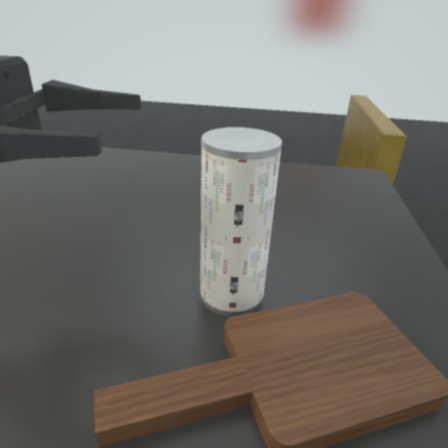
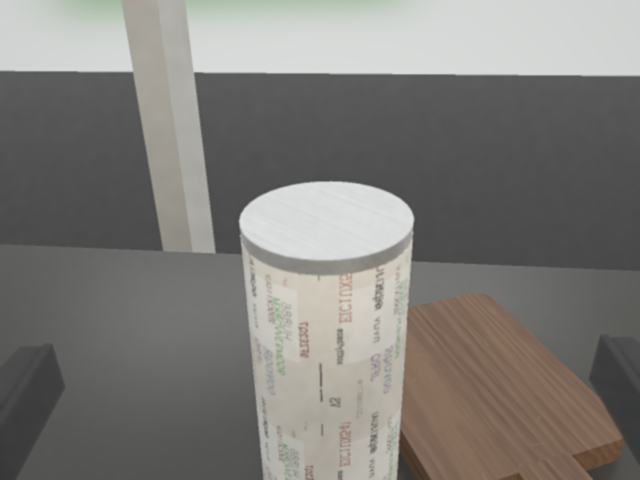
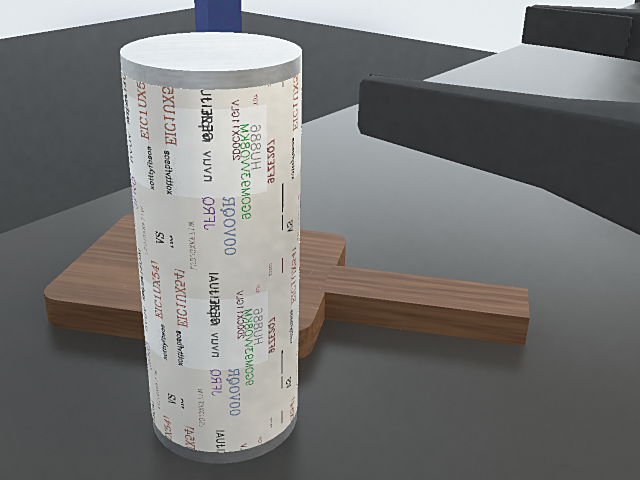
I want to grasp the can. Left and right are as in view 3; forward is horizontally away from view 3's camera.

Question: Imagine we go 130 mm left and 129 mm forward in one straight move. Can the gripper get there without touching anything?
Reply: No
